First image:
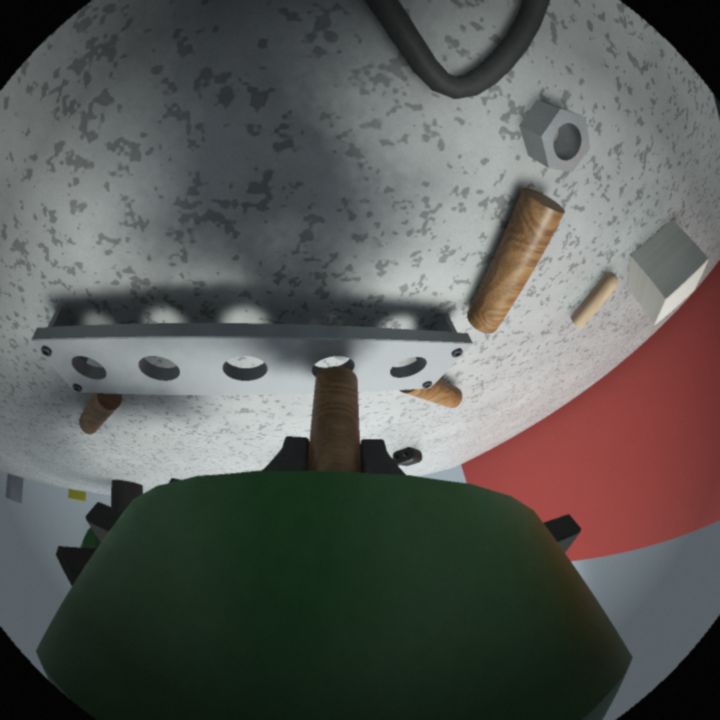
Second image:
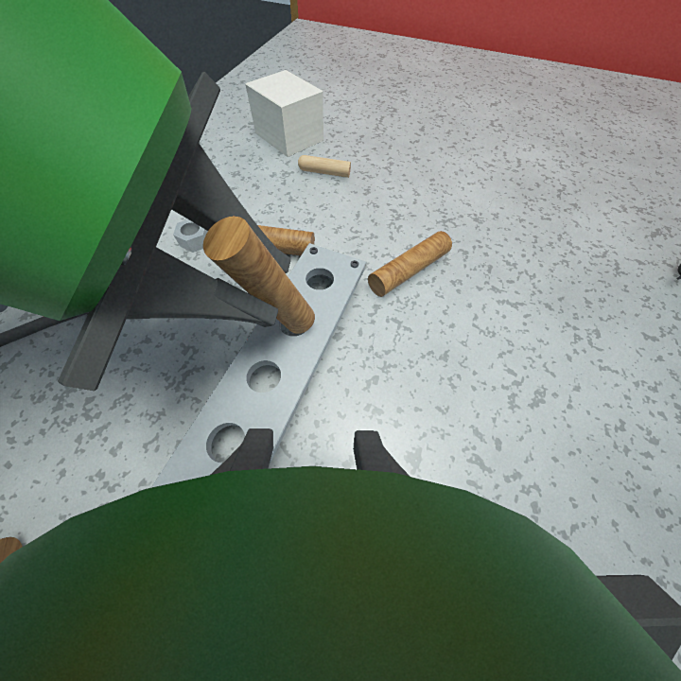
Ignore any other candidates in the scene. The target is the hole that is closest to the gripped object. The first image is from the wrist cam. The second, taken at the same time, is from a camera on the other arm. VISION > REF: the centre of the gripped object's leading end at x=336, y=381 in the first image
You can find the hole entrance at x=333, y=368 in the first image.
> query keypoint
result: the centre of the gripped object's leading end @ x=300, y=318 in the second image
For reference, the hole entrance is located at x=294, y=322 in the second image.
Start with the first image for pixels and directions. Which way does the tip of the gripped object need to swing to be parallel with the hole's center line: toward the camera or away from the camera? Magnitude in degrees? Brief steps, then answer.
If it were straight, the gripped object would be seen about 62° from end-on
It's seen about 47° from end-on
Its tail end leans 62 - 47 = 15° toward the camera, so its tip points away from the camera
So: toward, 15°

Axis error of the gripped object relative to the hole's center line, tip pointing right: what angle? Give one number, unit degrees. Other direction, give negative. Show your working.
Tip at x=336, y=381
30 mm back along its center line: x=334, y=454
If it were straight, that would be at x=352, y=461
The difference has a component of 15.5 px left
At about 3.22 px/mm, that's 15.5 / 3.22 = 4.8 mm
Its tail end leans asin(4.8 / 30) = 9° that way, so its tip points right
So: 9

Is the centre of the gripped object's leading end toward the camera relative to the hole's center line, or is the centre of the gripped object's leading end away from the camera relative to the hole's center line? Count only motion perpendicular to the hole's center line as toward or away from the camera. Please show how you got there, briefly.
The first image: tip at x=336, y=381, hole at x=333, y=368
The second image: tip at x=300, y=318, hole at x=294, y=322
Let g be the gap along the axis, d the offset away from the first image's camera, and s the offset to the right in the first image
s ≈ 0.3 mm
In the first image it looks 4.7 mm out along the axis: 0.86 g + 0.51 d = 4.7
In the second image it looks 3.2 mm across the axis (right is positive): 0.95 d + 0.31 s = 3.2
Solving: g = 3.5 mm, d = 3.3 mm
So: away
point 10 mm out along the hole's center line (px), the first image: x=337, y=393
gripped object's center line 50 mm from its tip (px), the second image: x=244, y=258
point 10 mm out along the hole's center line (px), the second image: x=292, y=311
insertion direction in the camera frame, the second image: [-0.02, 0.45, 0.89]
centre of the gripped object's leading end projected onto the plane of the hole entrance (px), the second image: x=300, y=322
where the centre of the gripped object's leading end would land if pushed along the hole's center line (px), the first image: x=334, y=373
